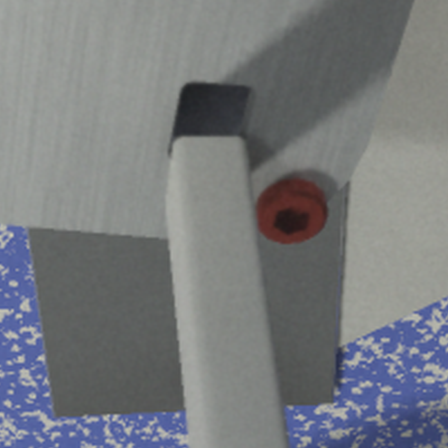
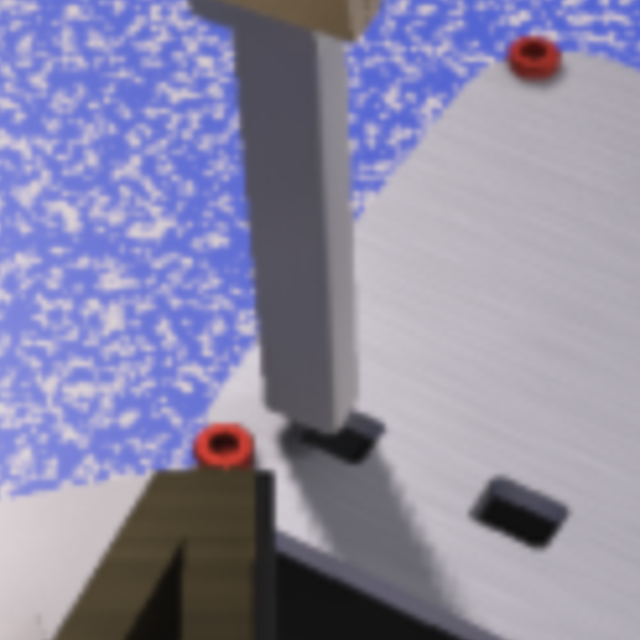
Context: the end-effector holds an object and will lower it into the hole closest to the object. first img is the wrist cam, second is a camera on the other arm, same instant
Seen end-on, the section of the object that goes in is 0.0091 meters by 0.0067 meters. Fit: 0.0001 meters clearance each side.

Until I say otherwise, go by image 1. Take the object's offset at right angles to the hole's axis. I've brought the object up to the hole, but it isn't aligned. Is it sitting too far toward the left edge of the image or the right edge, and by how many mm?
The left edge, 1 mm

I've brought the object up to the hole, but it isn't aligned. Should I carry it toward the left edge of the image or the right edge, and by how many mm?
The right edge, 1 mm

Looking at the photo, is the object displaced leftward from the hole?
Yes

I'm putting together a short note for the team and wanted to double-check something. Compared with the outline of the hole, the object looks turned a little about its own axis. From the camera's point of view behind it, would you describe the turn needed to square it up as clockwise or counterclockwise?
Clockwise

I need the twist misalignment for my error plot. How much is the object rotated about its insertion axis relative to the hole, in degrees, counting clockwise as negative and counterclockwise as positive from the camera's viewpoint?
3°

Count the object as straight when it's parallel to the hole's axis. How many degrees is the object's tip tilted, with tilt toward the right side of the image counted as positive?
-3°

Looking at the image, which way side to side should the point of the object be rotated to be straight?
Right

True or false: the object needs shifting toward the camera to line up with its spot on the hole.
True

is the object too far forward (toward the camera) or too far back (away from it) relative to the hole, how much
too far back, 3 mm

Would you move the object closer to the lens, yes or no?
Yes
